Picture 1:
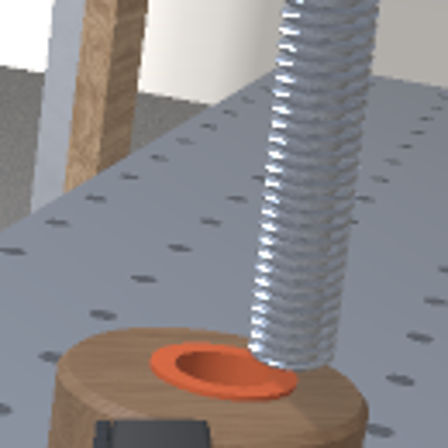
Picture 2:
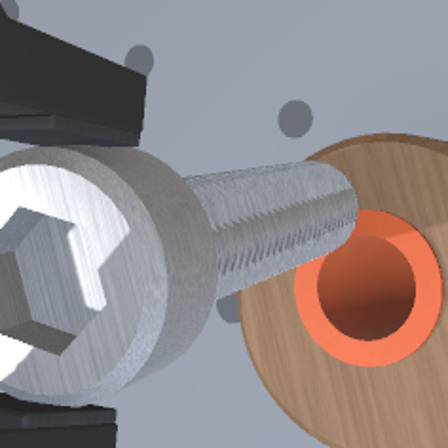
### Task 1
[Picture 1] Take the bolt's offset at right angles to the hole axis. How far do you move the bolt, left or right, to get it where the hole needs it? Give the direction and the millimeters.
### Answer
13.9 mm left
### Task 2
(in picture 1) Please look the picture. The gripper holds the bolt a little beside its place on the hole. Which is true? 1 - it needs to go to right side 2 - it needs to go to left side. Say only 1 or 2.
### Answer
2
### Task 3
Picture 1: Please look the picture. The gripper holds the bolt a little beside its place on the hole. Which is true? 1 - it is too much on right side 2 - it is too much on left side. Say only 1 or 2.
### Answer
1
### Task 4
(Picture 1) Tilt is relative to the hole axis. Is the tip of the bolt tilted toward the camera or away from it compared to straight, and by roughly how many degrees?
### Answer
Away from the camera, 9°
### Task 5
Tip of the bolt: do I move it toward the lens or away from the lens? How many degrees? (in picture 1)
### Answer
Toward the lens, 9°
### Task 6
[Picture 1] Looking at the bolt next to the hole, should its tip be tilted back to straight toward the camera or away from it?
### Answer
Its tip should be tilted back toward the camera.
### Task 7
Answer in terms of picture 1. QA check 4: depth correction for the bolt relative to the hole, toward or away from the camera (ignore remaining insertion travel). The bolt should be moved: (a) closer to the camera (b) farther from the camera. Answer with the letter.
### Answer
a
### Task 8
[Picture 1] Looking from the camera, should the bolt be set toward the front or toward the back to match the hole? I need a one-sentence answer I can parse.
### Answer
It should be set toward the front.
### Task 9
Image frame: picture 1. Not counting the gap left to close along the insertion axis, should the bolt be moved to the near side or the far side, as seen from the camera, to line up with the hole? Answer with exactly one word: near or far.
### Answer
near
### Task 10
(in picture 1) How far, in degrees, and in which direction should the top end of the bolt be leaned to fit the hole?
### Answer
3° to the right
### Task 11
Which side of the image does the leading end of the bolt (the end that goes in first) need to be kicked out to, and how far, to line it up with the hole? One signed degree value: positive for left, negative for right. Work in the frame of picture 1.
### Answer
3°
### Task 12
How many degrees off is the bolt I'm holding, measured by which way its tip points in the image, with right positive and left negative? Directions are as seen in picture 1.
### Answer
3°
